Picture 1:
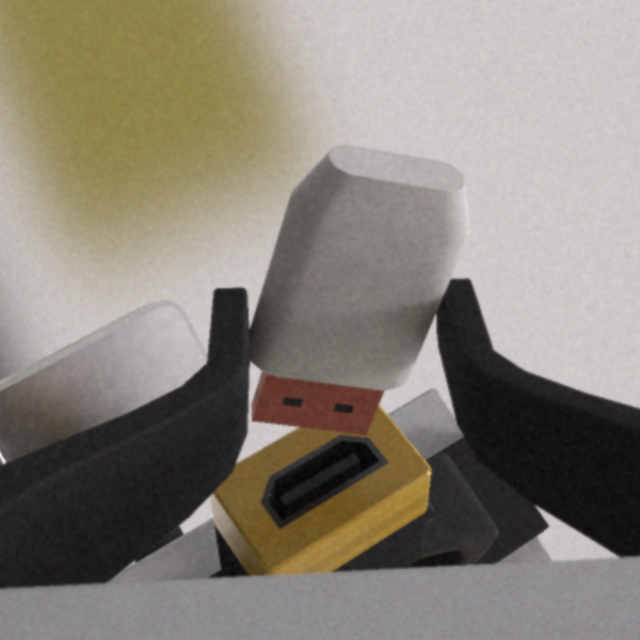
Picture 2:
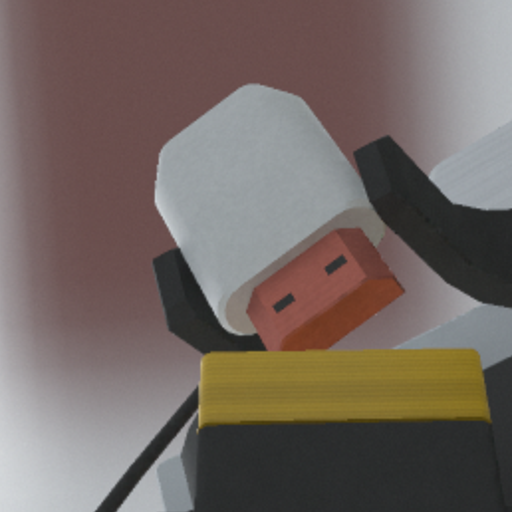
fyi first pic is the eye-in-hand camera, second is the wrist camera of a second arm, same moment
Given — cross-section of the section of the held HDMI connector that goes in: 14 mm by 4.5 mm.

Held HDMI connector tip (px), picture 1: (308, 415)
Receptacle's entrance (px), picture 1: (320, 475)
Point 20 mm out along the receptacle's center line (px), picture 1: (318, 386)
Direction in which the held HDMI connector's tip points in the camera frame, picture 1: [-0.26, 0.77, 0.58]
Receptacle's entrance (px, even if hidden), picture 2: (340, 414)
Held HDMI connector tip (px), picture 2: (336, 322)
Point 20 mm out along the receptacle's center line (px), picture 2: (332, 288)
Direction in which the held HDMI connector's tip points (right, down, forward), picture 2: [0.36, 0.59, -0.72]
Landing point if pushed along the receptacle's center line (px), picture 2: (341, 394)
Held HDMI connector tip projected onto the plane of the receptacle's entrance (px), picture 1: (309, 462)
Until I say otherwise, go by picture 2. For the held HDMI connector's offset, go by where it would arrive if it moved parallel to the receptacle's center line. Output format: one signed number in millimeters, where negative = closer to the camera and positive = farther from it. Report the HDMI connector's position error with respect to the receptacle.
-2.3
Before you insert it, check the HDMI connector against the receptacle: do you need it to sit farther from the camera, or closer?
Farther
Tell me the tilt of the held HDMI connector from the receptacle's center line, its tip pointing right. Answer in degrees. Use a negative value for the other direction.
19
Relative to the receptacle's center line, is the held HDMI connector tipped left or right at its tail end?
Left
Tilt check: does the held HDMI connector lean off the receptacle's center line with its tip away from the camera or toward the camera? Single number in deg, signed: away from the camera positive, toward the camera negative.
2
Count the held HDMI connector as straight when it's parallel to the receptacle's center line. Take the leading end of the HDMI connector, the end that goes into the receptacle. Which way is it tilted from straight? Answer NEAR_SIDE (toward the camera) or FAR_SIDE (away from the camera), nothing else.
FAR_SIDE
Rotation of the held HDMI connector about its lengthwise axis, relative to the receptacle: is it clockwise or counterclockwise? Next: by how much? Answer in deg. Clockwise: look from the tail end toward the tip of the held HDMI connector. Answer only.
31° clockwise
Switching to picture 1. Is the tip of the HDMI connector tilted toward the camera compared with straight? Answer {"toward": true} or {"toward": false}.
{"toward": true}
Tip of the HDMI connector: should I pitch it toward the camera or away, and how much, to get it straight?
Away, 11°
